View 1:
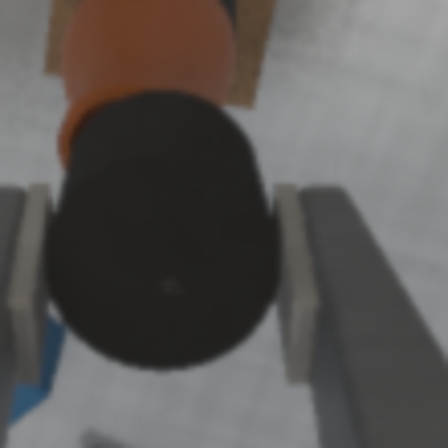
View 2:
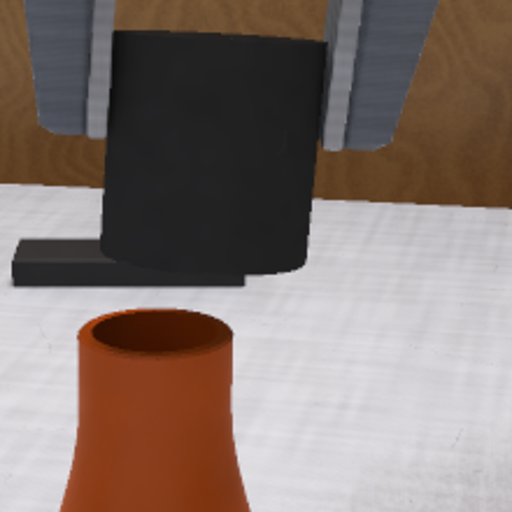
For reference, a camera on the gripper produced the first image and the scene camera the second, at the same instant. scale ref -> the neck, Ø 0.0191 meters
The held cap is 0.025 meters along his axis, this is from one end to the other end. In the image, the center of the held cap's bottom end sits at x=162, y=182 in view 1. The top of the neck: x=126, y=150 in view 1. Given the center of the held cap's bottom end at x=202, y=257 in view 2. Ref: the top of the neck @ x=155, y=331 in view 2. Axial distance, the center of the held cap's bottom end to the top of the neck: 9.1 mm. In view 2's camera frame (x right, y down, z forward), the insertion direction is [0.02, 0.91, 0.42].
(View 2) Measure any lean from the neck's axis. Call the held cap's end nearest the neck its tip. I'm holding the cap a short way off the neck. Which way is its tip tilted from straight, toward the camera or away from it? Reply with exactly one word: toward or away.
toward
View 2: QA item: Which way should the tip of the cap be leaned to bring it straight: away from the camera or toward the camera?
The tip should be leaned 7° away from the camera.
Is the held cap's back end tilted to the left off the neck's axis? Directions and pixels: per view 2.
no
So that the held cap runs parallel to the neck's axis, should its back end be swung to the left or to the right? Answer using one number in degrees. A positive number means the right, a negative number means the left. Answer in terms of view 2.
-4
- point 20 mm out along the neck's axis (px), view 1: x=109, y=222
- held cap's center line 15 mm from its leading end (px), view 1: x=162, y=227
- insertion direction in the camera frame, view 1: [0.07, -0.40, 0.92]
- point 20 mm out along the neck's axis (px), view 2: x=155, y=168
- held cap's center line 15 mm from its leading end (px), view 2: x=212, y=129
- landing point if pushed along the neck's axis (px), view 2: x=201, y=330
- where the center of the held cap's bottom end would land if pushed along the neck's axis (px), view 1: x=167, y=151
